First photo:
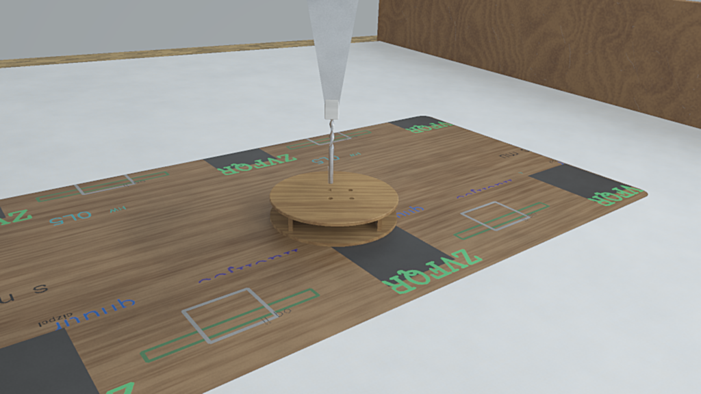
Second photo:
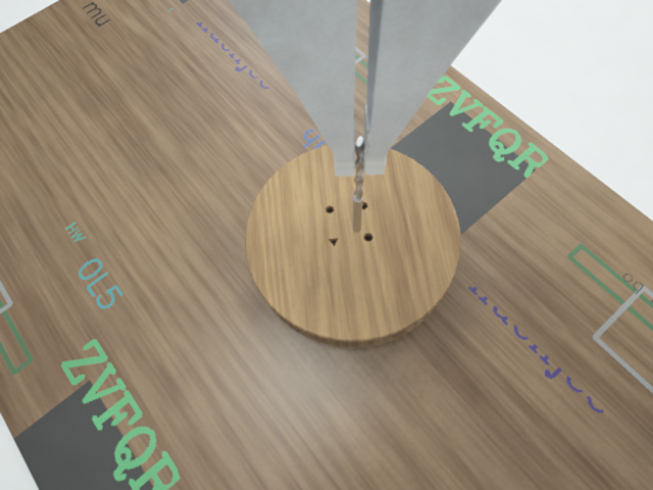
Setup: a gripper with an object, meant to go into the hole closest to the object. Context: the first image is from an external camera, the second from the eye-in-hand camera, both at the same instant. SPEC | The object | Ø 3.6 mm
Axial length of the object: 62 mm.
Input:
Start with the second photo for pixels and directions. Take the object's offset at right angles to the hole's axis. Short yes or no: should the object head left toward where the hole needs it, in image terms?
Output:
No

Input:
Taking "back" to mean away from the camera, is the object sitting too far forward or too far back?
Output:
too far forward

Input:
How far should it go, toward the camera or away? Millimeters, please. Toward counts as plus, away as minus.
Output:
-1 mm
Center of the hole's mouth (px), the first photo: [330, 198]
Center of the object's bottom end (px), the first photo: [330, 183]
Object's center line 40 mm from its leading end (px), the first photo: [331, 130]
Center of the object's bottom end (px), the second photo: [356, 228]
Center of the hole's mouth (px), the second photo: [368, 237]
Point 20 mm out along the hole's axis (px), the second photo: [370, 217]
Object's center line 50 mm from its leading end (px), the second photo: [358, 163]
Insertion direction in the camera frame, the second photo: [0.05, 0.38, 0.92]
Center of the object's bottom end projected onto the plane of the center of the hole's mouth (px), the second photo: [356, 238]
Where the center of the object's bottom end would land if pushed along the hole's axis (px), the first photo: [330, 195]
